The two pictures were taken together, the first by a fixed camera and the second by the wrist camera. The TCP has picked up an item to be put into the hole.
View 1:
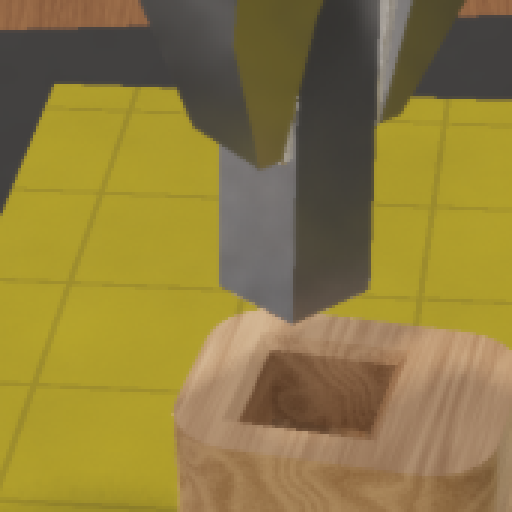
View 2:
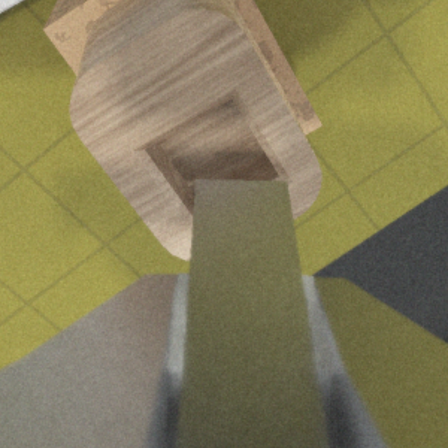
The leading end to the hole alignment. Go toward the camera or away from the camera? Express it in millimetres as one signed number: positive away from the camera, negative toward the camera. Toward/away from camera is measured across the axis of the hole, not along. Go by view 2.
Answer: -2
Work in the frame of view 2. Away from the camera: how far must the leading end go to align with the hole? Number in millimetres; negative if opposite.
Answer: -2
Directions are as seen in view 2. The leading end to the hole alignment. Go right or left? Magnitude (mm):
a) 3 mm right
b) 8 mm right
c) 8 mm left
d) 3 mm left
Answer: d
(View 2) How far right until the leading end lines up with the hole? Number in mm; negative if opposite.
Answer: -3
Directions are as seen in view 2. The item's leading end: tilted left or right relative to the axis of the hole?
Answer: right
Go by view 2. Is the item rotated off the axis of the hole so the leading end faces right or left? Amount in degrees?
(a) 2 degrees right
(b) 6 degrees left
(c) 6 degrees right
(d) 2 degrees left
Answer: c
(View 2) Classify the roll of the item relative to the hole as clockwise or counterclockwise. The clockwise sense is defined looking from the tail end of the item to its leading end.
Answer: clockwise
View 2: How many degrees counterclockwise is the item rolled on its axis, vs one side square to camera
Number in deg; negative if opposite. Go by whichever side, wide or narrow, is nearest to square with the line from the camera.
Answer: -4
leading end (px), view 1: (294, 292)
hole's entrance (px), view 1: (317, 385)
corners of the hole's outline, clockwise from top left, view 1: (270, 340), (396, 356), (367, 432), (235, 414)
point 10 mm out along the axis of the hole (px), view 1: (316, 328)
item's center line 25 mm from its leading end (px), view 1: (297, 131)
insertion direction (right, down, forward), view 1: [0.02, 0.83, 0.55]
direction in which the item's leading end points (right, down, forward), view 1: [-0.02, 0.88, 0.47]
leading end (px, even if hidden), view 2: (239, 216)
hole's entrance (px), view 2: (214, 167)
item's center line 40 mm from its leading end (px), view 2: (245, 389)
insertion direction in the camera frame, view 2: [-0.08, -0.51, 0.86]
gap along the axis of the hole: 17 mm
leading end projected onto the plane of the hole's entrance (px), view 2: (229, 172)
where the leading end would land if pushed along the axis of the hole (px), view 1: (296, 390)
